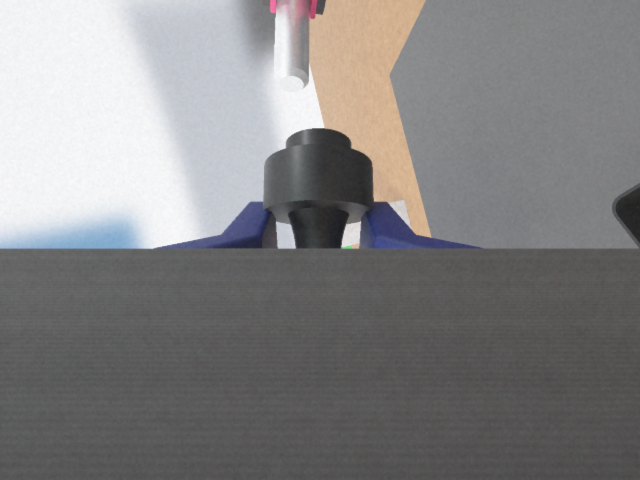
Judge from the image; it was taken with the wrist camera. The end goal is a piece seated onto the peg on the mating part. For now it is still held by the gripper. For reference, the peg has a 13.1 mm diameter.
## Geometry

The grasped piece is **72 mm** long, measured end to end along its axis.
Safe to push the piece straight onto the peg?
No. Move the piece 10 mm left and 9 mm farther from the camera. Then push it straight on.
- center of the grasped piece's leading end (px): x=318, y=144
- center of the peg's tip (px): x=291, y=84
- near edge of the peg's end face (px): x=290, y=75
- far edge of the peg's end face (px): x=291, y=92
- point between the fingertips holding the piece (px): x=318, y=231
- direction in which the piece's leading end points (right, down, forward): [0.00, -0.99, 0.17]
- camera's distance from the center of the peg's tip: 12.3 cm
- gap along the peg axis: 28 mm
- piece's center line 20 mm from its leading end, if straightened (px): x=318, y=203
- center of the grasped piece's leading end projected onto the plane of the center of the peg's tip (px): x=318, y=68
